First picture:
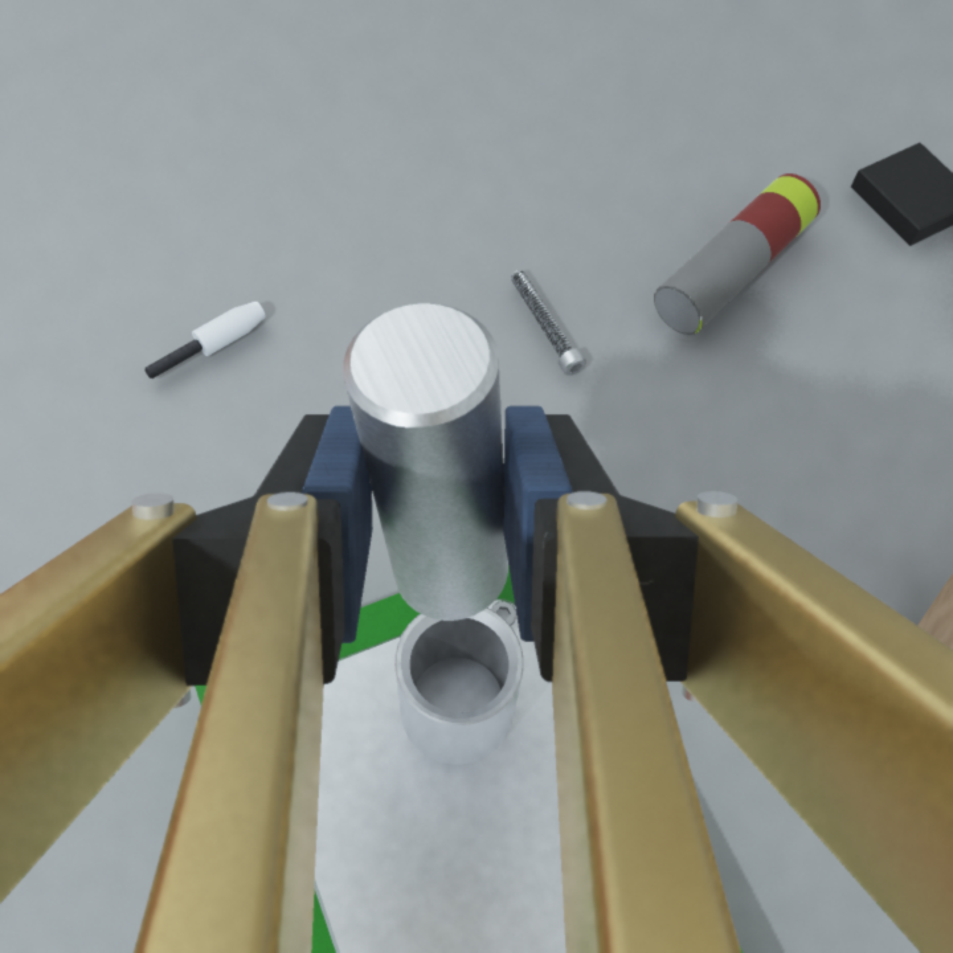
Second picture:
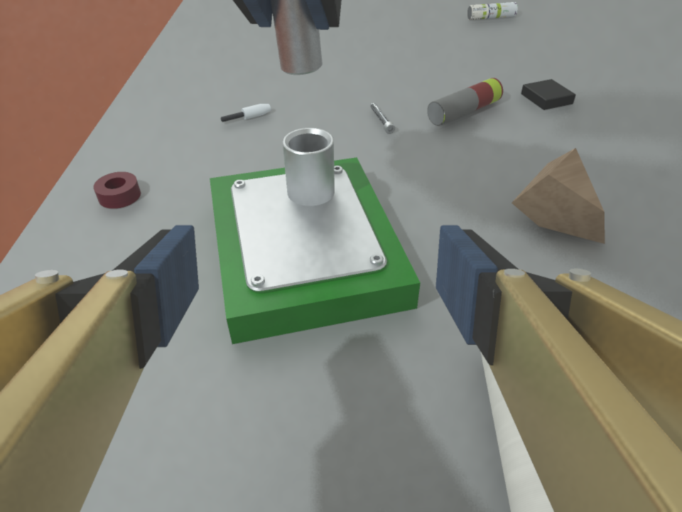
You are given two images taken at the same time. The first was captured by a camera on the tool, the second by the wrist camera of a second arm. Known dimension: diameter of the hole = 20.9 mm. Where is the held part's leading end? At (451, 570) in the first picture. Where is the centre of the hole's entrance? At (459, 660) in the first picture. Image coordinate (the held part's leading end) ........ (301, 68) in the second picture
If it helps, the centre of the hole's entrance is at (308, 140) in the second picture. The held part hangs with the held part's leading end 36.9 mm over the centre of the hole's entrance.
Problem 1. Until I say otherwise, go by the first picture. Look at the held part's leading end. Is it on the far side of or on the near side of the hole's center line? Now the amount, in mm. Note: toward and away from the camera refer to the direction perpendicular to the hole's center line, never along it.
4 mm to the far side
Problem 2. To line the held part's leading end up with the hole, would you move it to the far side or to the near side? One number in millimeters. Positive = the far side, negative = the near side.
-4
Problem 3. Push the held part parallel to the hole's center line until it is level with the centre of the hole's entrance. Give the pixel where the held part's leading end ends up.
(449, 641)
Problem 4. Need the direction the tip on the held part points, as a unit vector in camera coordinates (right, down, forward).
[0.05, 0.52, 0.85]
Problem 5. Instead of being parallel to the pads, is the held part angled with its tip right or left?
right
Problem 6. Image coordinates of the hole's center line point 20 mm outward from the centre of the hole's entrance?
(461, 626)
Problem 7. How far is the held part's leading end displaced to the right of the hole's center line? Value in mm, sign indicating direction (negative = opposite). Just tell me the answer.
-2
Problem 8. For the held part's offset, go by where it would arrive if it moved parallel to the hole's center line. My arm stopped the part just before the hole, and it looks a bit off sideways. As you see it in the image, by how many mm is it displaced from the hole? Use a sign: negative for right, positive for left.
+2 mm
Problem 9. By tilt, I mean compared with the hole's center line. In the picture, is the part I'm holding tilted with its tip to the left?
No
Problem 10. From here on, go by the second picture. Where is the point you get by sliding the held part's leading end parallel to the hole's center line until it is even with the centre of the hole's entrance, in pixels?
(305, 135)
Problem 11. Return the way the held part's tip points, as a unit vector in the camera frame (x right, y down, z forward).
[0.08, 0.77, 0.63]
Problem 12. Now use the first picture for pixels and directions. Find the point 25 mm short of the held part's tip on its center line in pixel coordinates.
(441, 500)
